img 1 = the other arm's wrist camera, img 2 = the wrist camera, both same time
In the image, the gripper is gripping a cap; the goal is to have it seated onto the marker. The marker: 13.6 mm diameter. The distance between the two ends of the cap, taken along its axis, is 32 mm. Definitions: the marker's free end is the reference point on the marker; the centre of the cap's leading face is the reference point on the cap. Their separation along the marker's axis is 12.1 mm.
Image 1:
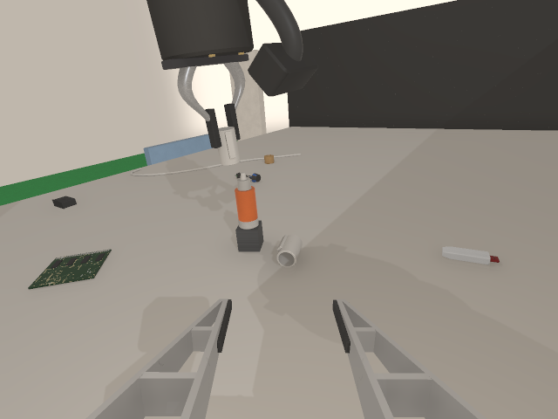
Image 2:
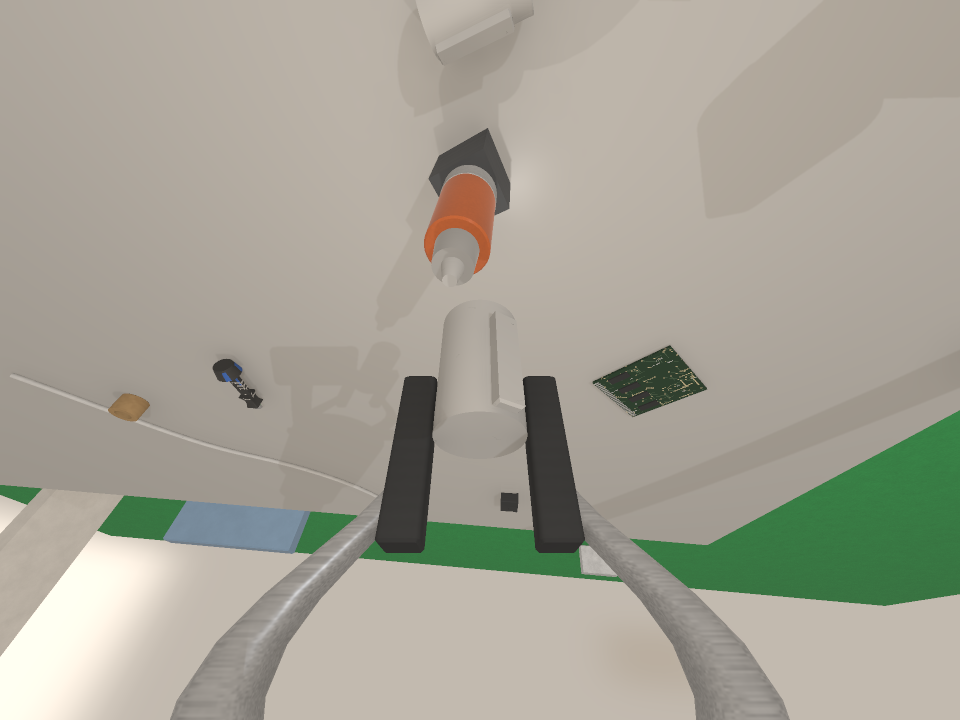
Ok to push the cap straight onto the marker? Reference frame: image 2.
No. Tilt the cap's back end 4 degrees to the left, pivoting on its leading end. Shift the cap 9.9 mm to the left and 3.9 mm toward the viewer. Then guide it straight on.
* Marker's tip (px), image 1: (242, 172)
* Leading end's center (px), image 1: (230, 162)
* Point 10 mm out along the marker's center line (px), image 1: (241, 162)
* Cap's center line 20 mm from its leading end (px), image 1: (226, 141)
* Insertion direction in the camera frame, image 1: [0.07, 0.93, 0.37]
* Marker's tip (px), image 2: (449, 280)
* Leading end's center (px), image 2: (479, 327)
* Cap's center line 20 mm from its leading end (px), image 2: (479, 390)
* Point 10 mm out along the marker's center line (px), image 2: (444, 304)
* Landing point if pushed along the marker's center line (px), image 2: (483, 298)
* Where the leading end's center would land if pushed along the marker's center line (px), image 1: (232, 174)
